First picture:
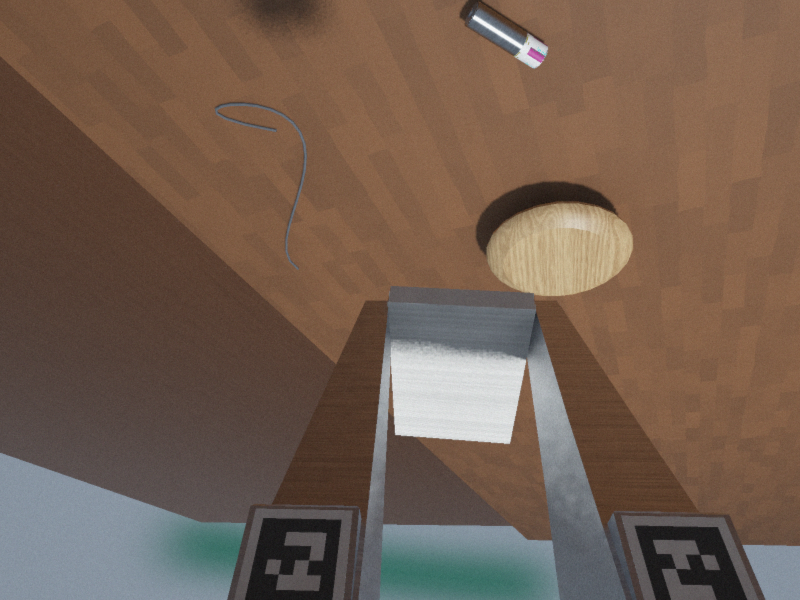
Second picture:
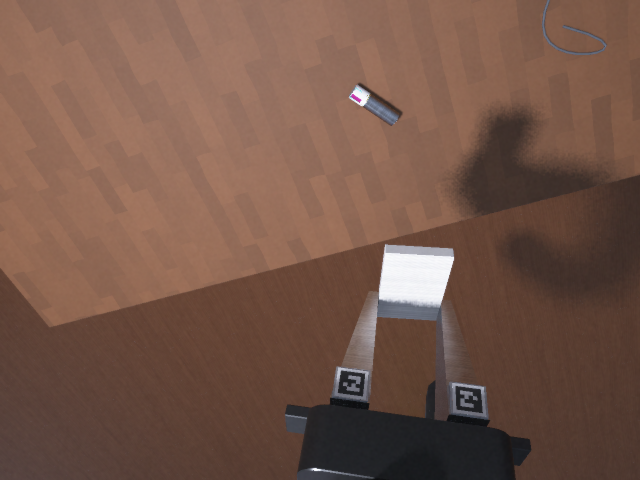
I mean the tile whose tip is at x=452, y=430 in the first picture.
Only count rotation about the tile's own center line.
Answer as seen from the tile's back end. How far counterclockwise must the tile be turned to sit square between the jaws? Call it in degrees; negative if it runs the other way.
4
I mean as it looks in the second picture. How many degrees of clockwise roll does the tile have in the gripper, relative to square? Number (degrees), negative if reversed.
-4
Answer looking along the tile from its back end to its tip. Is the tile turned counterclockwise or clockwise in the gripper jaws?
clockwise
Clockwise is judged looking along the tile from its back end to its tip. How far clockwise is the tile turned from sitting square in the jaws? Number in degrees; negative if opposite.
4
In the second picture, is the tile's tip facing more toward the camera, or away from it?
toward
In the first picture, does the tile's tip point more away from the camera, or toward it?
away
